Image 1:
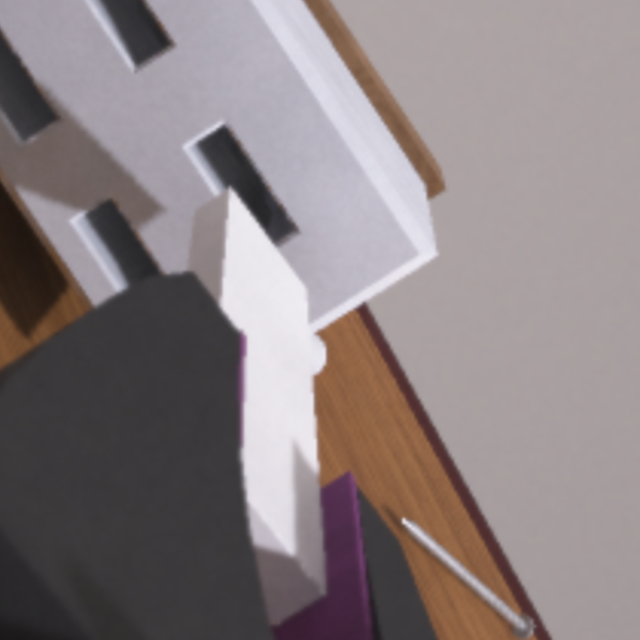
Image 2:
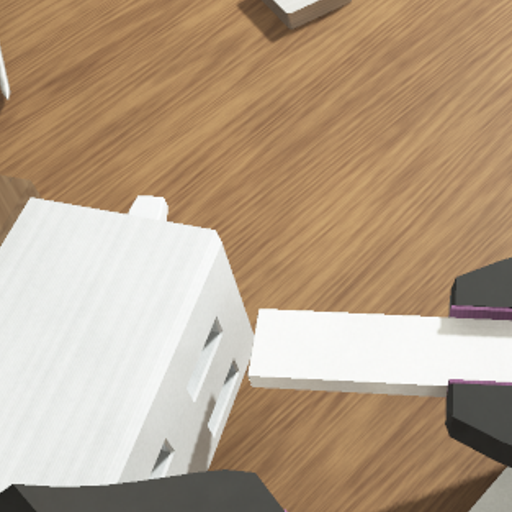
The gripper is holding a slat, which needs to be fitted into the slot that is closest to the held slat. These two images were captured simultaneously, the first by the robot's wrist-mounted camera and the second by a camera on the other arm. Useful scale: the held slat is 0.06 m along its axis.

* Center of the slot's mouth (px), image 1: [241, 189]
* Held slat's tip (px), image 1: [251, 249]
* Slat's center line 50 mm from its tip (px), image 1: [244, 469]
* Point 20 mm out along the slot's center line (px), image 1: [224, 224]
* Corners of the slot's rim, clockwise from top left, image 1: [188, 147], [223, 124], [295, 231], [259, 254]
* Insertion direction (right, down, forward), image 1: [0.06, -0.07, 1.00]
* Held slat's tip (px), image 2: [255, 347]
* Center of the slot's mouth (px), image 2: [205, 359]
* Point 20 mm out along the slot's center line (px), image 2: [288, 376]
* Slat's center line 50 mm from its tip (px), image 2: [471, 358]
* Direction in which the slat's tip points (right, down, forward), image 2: [-1.00, -0.05, 0.07]
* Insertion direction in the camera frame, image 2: [-0.97, -0.20, 0.16]
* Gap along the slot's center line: 9.7 mm
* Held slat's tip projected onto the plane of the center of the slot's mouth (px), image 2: [216, 339]
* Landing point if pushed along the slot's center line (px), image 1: [257, 231]
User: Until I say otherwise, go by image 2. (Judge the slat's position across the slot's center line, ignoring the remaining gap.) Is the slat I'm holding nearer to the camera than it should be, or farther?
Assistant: It's farther than it should be.
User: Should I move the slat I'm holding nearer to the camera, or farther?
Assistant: I should move it nearer.
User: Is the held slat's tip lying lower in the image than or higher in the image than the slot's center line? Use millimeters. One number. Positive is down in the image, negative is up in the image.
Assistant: -4.9
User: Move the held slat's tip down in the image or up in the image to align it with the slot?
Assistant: Down
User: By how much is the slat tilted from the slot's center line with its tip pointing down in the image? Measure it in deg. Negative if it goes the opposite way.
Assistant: +9
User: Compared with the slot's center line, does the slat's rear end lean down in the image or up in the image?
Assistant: Up
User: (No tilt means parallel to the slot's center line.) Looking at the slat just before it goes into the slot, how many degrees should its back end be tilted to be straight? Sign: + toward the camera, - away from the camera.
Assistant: +5°
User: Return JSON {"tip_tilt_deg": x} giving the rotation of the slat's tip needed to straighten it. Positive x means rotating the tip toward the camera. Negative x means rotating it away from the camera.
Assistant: {"tip_tilt_deg": -5}
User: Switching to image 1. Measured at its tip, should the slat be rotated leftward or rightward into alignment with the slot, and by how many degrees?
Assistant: Rightward, 5°
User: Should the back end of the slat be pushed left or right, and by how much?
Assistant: Left, 5°
